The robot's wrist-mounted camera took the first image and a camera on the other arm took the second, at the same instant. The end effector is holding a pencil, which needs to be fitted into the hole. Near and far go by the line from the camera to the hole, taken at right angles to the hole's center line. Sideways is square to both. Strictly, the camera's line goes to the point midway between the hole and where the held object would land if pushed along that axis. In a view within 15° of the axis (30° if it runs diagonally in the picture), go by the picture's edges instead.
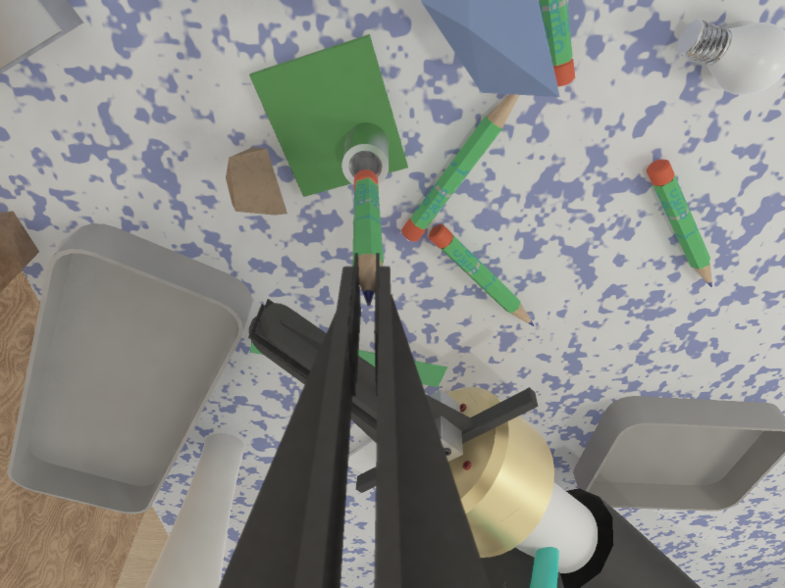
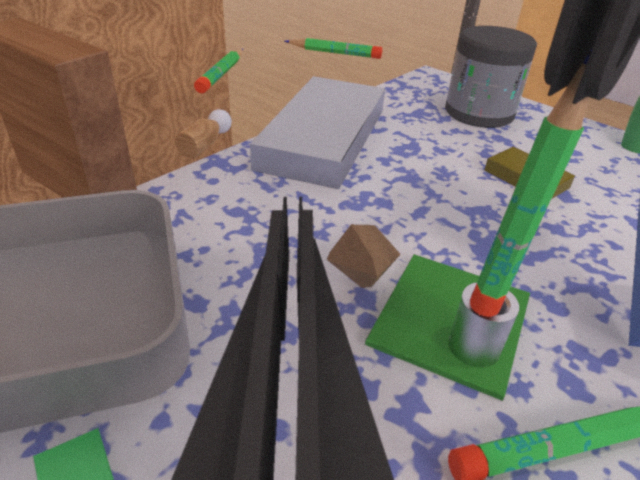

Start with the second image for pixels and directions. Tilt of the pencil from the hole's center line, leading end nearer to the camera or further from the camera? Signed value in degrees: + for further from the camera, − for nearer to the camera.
-3

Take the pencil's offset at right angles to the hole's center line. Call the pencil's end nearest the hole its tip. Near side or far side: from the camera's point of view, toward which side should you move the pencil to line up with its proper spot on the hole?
Far side

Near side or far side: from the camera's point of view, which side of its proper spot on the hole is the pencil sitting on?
Near side

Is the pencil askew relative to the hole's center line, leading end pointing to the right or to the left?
Left

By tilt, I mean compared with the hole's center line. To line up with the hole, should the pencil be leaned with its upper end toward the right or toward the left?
Its upper end should be leaned toward the left.
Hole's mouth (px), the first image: (365, 166)
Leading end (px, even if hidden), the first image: (365, 180)
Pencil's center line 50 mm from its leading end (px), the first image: (367, 233)
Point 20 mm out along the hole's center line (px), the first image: (364, 187)
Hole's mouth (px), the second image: (490, 301)
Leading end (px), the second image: (483, 307)
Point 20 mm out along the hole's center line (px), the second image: (505, 260)
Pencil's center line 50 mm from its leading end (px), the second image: (533, 191)
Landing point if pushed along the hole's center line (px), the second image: (482, 309)
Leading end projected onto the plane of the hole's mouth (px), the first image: (365, 179)
